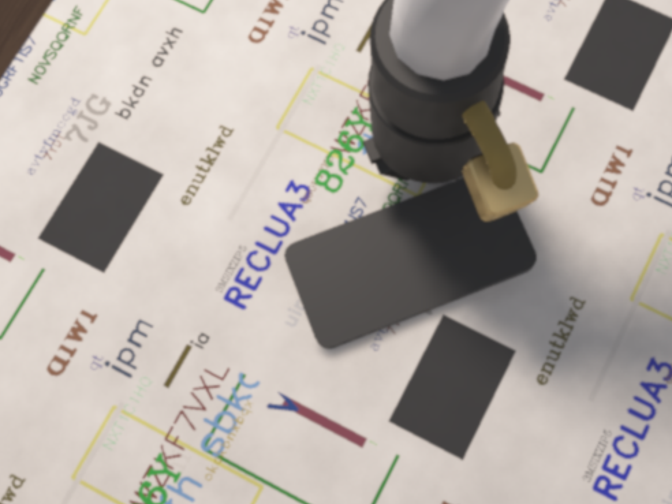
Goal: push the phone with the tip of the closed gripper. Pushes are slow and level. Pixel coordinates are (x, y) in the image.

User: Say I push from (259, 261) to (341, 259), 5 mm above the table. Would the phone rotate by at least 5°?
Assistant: No.
